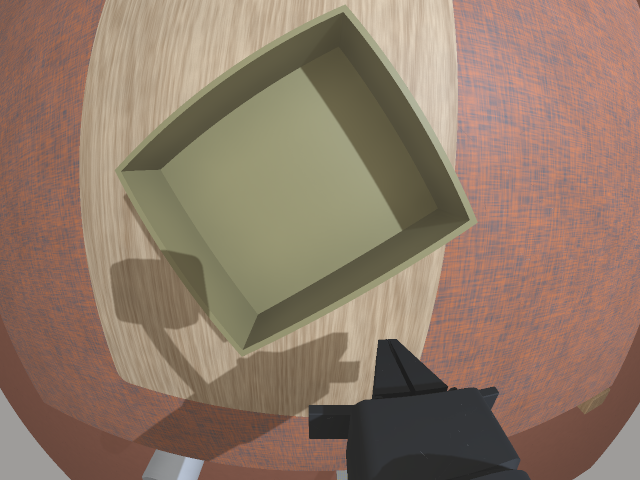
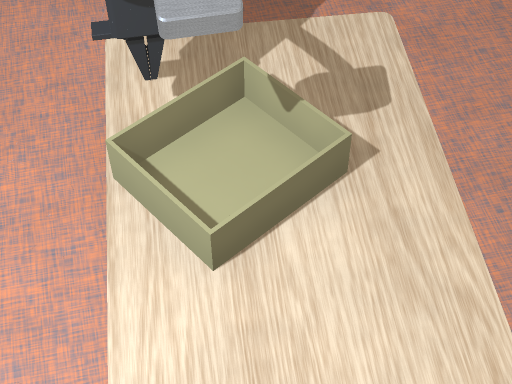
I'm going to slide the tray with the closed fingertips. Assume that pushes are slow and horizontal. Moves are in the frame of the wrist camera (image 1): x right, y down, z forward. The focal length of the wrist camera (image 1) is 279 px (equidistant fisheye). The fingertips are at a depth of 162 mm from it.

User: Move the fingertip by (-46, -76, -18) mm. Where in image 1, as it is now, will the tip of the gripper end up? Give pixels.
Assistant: (309, 223)

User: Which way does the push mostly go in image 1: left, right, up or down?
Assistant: up

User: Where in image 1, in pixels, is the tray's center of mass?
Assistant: (291, 184)

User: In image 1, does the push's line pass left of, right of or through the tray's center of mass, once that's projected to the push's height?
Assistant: Through it

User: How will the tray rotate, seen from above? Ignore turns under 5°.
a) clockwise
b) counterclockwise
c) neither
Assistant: c

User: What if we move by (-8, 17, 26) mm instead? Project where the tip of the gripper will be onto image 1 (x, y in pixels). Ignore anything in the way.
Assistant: (365, 357)

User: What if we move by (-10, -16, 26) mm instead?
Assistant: (365, 313)

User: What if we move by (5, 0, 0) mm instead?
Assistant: (394, 347)

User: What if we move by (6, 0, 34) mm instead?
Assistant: (383, 331)
